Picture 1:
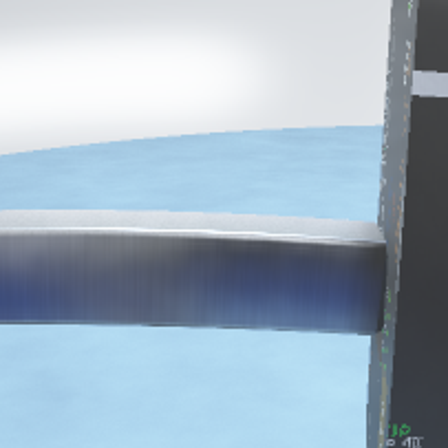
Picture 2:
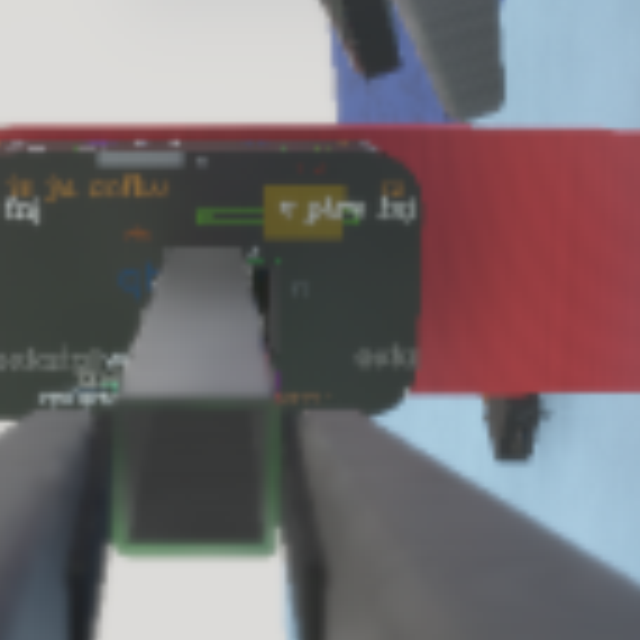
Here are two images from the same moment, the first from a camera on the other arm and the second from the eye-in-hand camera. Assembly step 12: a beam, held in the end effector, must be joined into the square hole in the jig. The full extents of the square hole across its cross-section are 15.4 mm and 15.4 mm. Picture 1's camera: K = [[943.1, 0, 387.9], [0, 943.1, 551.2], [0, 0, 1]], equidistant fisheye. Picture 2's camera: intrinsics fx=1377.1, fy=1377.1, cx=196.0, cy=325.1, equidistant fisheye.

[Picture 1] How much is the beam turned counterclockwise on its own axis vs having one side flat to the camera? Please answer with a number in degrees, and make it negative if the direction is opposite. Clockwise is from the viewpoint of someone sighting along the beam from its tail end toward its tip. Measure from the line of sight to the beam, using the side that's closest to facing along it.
-15

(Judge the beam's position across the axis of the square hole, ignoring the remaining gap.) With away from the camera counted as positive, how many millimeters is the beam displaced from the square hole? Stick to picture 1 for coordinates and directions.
-5.8 mm

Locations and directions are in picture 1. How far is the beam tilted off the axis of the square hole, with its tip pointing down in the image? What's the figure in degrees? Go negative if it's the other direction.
2

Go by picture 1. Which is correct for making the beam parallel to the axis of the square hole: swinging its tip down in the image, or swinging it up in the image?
up

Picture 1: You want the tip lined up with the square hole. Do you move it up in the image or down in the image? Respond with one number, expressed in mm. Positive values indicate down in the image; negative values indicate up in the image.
3.3

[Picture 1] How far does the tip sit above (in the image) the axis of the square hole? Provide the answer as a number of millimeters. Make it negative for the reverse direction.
3.3

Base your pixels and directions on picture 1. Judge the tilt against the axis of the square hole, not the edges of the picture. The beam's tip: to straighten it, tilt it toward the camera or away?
Toward, by 5°.
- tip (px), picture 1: [375, 277]
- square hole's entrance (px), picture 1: [381, 298]
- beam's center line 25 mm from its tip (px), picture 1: [213, 268]
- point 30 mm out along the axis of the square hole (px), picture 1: [195, 293]
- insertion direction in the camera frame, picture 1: [1.00, 0.02, 0.08]
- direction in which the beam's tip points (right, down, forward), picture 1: [0.99, 0.03, 0.17]
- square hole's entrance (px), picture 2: [229, 309]
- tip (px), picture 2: [205, 287]
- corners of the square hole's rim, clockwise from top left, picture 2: [189, 270], [270, 269], [269, 348], [189, 348]
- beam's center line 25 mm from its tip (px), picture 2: [204, 305]
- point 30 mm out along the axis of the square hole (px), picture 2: [240, 346]
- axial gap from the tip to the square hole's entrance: 1.4 mm
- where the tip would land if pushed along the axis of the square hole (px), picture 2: [205, 285]
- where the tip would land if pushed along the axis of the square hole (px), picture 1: [384, 277]
